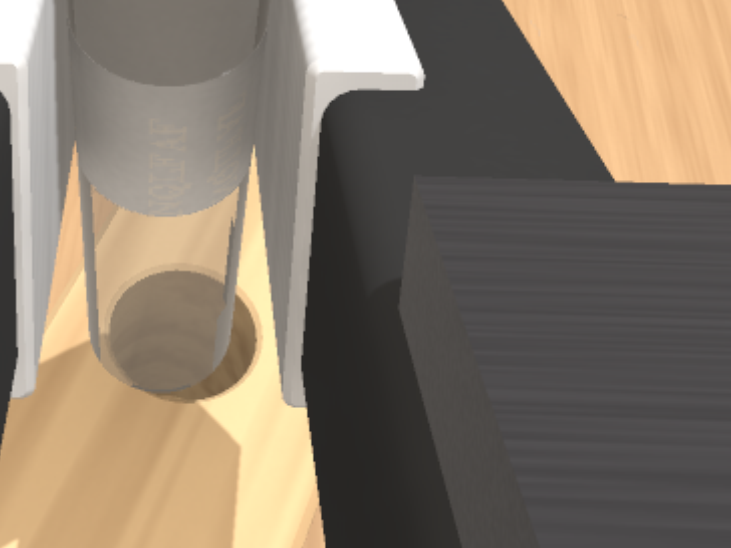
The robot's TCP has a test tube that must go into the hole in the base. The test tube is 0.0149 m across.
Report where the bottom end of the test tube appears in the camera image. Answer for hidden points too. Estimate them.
(159, 329)
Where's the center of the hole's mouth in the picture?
(183, 330)
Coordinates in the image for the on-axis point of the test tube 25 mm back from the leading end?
(163, 199)
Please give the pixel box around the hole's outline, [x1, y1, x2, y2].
[109, 267, 257, 397]
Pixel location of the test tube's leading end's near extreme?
(151, 389)
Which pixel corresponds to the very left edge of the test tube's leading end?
(97, 321)
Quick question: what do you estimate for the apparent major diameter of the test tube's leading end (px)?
127 px
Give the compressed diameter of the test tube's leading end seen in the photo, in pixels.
115 px
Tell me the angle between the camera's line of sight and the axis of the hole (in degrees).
32°
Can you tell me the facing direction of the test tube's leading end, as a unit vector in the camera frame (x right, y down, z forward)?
[0.01, 0.65, 0.76]
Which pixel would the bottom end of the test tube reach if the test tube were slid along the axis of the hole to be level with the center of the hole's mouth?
(153, 378)
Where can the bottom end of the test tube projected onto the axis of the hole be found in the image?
(191, 280)
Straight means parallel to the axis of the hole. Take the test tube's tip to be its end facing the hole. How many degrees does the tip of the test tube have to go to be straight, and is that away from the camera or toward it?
5°, toward the camera
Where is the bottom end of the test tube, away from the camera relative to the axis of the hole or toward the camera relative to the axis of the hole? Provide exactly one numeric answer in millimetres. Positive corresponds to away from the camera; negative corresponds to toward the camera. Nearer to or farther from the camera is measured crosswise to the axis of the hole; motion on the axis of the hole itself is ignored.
-6.7
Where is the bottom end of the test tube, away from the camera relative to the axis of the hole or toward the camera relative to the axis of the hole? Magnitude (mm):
toward, 6.7 mm
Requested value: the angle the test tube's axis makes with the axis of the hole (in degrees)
5°
